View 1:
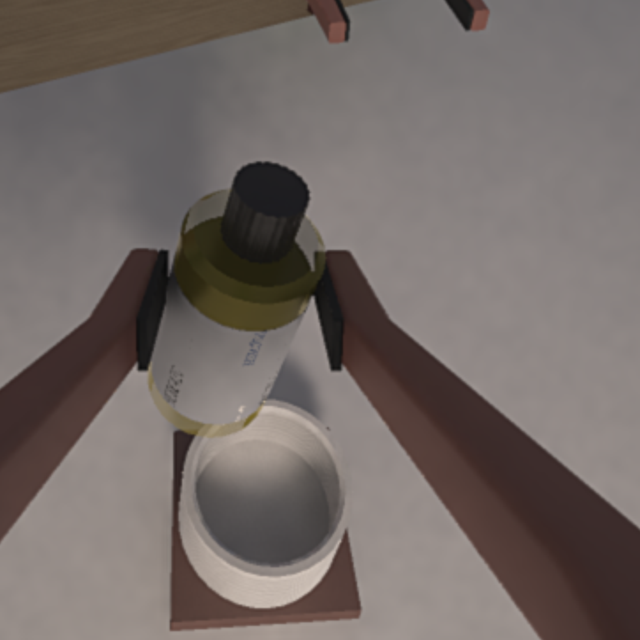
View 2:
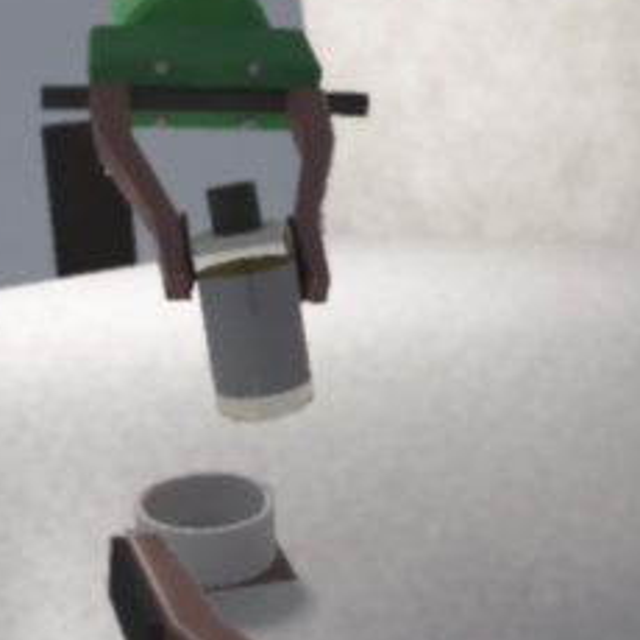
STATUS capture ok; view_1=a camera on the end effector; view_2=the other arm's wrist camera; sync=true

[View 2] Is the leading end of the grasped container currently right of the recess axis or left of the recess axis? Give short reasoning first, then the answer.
Leading end at (266, 407), recess at (204, 499)
Gap along the axis ≈ 29.7 mm
Pushed straight in, it lands at (268, 503)
Its miss has a component of 63.4 px right
Scale that way ≈ 3.35 px/mm
Offset = 63.4 / 3.35 = 18.9 mm
Final answer: right

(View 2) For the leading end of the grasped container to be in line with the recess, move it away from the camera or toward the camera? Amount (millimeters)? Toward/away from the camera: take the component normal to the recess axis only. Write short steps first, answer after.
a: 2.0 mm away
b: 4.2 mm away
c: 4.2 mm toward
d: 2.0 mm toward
View 2: leading end at (266, 407), recess at (204, 499)
View 1: leading end at (207, 381), recess at (268, 478)
Let g be the gap along the axis, d the offset away from view 2's camera, and s the offset to the right in view 2
s ≈ 18.9 mm
In view 2 it looks 24.9 mm out along the axis: 0.91 g + 0.42 d - 0.02 s = 24.9
In view 1 it looks 14.7 mm out along the axis: 0.46 g - 0.88 d - 0.14 s = 14.7
Solving: g = 29.7 mm, d = -4.2 mm
Final answer: b

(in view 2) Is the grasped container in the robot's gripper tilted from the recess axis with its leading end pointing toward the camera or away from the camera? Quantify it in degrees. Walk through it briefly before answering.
If it were straight, the grasped container would be seen about 70° from end-on
It's seen about 72° from end-on
Its tail end leans 72 - 70 = 2° away from the camera, so its leading end points toward the camera
Final answer: toward, 2°
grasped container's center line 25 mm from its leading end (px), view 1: (228, 317)
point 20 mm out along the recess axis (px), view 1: (279, 436)
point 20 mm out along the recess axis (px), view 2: (202, 437)
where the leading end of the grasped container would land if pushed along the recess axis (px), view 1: (197, 448)
